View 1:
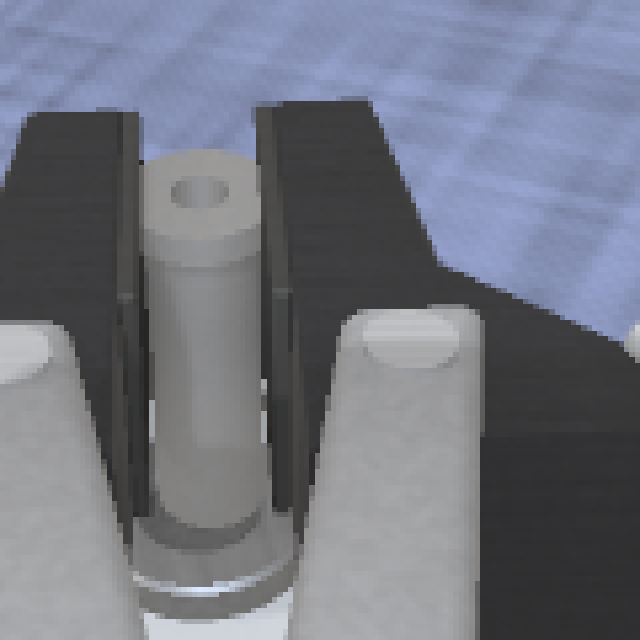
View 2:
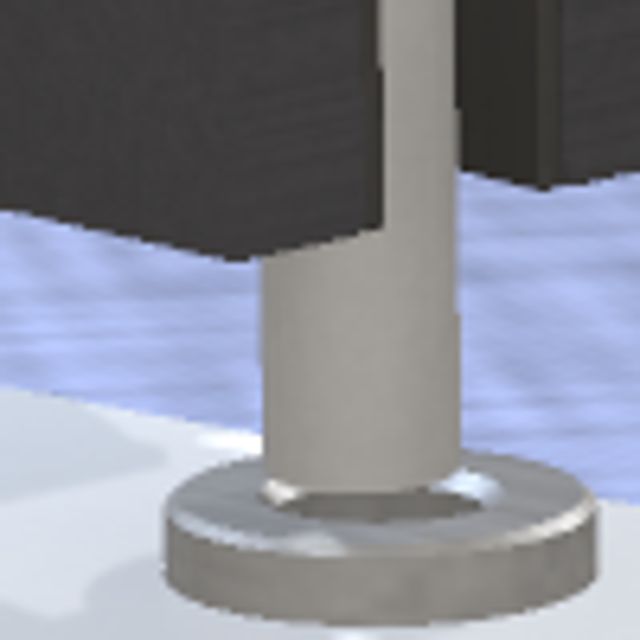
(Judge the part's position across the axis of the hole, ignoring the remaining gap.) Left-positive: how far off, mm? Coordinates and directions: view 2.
0.7 mm
